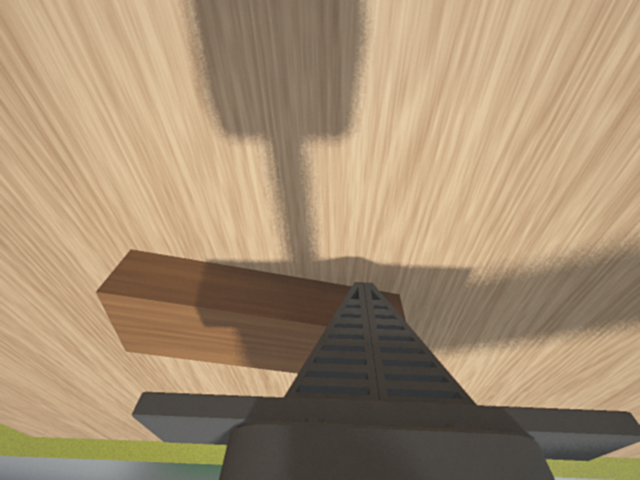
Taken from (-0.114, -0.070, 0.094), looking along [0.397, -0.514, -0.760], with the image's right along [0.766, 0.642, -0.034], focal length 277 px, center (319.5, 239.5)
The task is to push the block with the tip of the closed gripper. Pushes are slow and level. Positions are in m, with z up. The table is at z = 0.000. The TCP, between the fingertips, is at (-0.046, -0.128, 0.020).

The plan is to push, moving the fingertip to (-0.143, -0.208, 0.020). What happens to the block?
It slides along with almost no turn.

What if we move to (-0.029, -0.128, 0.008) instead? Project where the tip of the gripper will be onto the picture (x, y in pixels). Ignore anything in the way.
(386, 285)

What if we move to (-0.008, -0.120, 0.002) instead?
(425, 285)

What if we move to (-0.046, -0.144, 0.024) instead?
(335, 314)
